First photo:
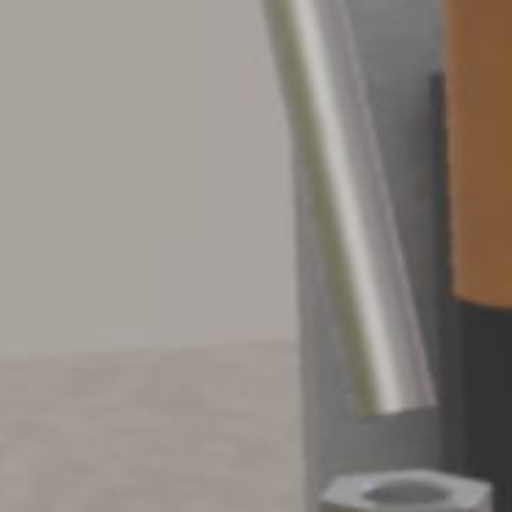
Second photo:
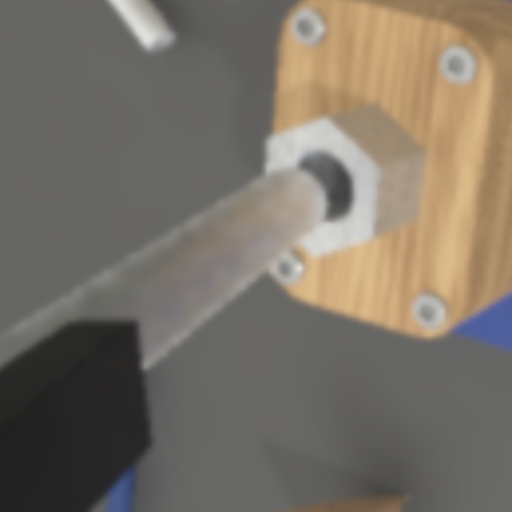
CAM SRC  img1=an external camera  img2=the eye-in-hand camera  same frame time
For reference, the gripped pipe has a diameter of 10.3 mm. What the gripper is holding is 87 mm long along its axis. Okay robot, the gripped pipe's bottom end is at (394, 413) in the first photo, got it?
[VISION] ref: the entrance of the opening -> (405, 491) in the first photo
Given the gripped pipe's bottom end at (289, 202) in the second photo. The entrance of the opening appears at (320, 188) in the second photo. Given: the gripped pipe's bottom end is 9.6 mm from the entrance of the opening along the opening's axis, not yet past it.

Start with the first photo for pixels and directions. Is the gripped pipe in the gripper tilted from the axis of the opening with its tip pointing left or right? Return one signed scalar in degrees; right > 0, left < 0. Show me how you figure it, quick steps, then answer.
Tip at (394, 413)
50 mm back along its center line: (309, 31)
If it were straight, that would be at (380, 18)
The difference has a component of 73.2 px left
At about 8.12 px/mm, that's 73.2 / 8.12 = 9.0 mm
Its tail end leans asin(9.0 / 50) = 10° that way, so its tip points right
=> 10

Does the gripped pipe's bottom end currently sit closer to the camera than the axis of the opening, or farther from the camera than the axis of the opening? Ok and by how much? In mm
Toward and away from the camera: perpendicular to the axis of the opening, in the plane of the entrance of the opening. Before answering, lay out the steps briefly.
The first photo: tip at (394, 413), opening at (405, 491)
The second photo: tip at (289, 202), opening at (320, 188)
Let g be the gap along the axis, d the offset away from the first photo's camera, and s the offset to the right in the first photo
s ≈ -1.0 mm
In the first photo it looks 9.7 mm out along the axis: 0.97 g + 0.26 d = 9.7
In the second photo it looks 0.5 mm across the axis (down is positive): 0.76 d + 0.65 s = 0.5
Solving: g = 9.6 mm, d = 1.5 mm
=> 1.5 mm farther

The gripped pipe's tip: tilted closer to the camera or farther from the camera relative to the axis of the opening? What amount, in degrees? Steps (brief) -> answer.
If it were straight, the gripped pipe would be seen about 76° from end-on
It's seen about 93° from end-on
Its tail end leans 93 - 76 = 17° farther from the camera, so its tip points closer to the camera
=> 17° closer
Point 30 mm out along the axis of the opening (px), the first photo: (396, 256)
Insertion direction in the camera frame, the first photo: [0.06, 0.99, 0.11]
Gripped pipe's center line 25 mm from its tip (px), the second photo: (227, 247)
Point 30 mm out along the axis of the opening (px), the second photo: (178, 239)
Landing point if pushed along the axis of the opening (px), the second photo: (330, 188)
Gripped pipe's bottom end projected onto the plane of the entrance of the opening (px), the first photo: (396, 488)
